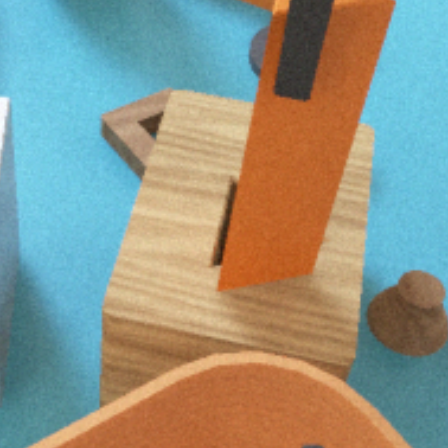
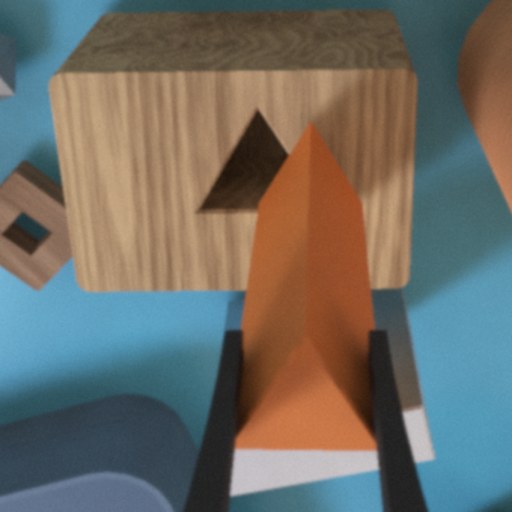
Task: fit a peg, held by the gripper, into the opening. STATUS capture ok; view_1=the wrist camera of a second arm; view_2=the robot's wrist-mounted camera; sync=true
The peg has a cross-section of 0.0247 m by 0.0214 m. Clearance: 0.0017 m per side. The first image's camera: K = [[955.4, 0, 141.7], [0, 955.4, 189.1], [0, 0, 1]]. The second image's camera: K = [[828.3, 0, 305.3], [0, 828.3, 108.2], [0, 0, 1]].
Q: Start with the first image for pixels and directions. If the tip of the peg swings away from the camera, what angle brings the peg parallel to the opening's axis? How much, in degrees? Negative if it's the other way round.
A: 1
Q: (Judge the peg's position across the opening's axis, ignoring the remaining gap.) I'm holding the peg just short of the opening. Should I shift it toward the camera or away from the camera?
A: I should shift it away from the camera.
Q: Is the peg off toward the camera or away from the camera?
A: toward the camera
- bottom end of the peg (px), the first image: [253, 261]
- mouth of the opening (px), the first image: [257, 226]
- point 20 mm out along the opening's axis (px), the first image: [269, 170]
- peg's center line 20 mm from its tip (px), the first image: [267, 205]
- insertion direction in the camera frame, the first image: [-0.05, 0.69, 0.72]
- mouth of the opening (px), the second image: [260, 178]
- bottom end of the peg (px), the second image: [310, 175]
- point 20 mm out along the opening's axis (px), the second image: [255, 221]
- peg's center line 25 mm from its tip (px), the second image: [309, 229]
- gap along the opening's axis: 0 mm
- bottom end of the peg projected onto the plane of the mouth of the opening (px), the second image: [310, 174]
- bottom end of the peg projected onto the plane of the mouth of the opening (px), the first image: [253, 262]
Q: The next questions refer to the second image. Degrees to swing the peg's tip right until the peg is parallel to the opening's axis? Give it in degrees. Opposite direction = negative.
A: -1
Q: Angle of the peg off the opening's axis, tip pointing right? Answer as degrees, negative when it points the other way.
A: 1
